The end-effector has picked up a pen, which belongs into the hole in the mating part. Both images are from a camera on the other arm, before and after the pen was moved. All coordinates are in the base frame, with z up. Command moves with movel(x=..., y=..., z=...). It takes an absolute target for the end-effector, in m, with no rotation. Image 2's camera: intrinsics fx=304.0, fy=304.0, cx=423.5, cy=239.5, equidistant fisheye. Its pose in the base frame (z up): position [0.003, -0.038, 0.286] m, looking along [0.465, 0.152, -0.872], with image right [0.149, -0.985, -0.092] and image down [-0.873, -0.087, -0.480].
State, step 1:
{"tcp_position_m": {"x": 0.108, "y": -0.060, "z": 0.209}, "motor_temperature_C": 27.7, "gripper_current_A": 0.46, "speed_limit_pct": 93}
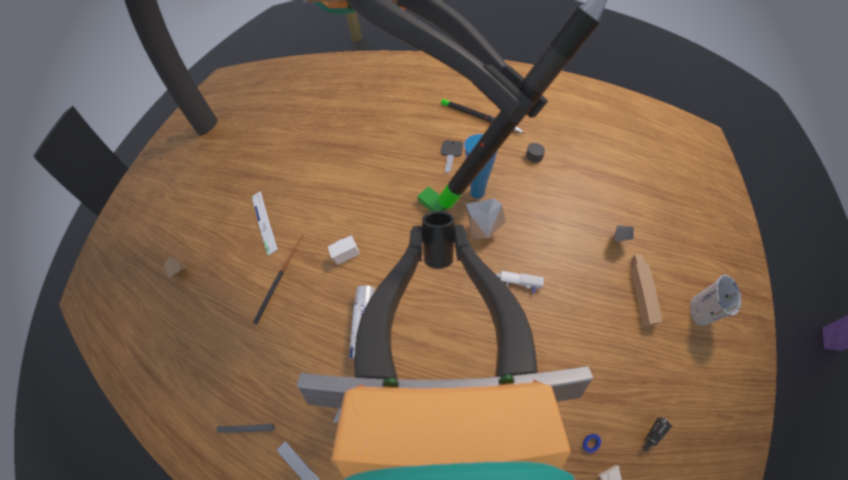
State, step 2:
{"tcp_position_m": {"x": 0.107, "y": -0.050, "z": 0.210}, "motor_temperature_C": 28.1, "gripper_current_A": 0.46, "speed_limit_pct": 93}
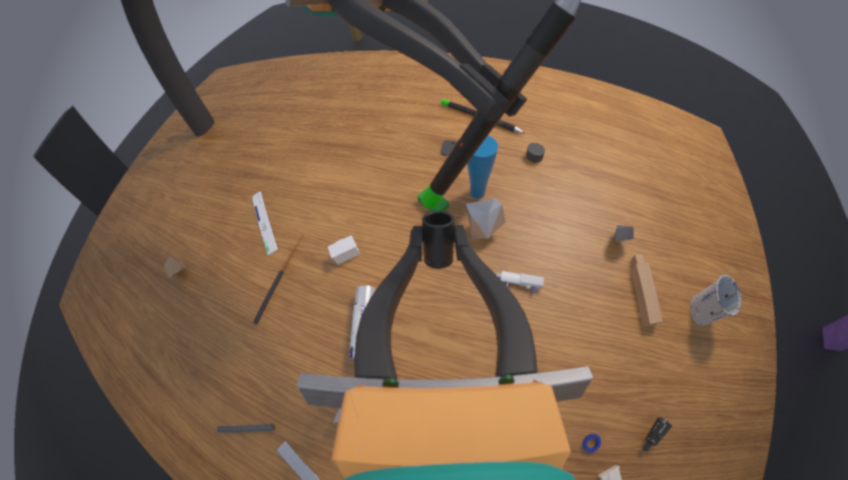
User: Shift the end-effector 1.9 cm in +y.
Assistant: movel(x=0.107, y=-0.031, z=0.210)
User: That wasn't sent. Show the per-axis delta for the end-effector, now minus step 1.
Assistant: {"x": -0.001, "y": 0.010, "z": 0.001}
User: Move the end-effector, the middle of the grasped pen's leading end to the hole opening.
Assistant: movel(x=0.101, y=-0.056, z=0.202)
